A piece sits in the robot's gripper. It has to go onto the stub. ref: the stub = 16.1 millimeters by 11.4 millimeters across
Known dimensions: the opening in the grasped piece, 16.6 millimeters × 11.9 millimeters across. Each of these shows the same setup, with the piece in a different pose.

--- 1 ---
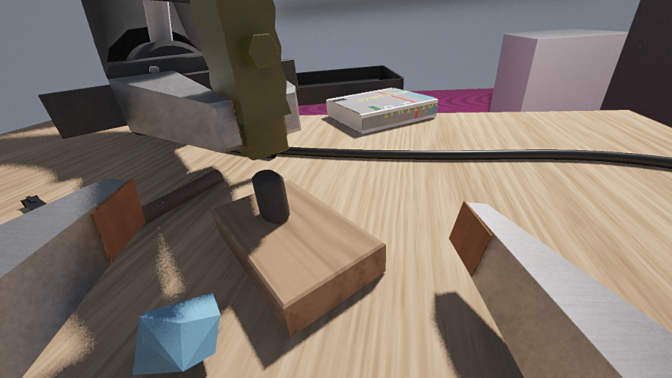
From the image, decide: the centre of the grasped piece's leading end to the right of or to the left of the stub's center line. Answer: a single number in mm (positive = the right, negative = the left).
0.0

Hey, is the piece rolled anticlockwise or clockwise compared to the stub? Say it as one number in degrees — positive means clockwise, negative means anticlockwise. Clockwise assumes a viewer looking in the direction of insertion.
0

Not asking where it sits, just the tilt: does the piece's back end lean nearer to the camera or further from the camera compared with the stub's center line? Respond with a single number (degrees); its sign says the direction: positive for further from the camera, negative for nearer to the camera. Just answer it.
0

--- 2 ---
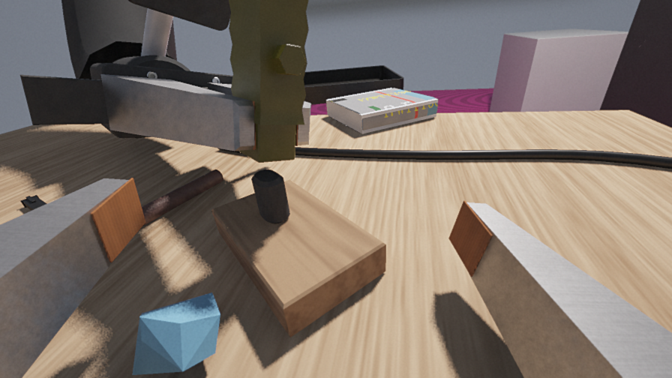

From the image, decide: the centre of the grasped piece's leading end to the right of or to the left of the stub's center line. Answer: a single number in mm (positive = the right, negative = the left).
+1.6

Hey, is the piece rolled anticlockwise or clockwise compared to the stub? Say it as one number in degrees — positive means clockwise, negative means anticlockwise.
0

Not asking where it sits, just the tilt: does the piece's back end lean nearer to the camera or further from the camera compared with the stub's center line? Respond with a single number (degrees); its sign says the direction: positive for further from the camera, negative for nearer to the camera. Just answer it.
+8
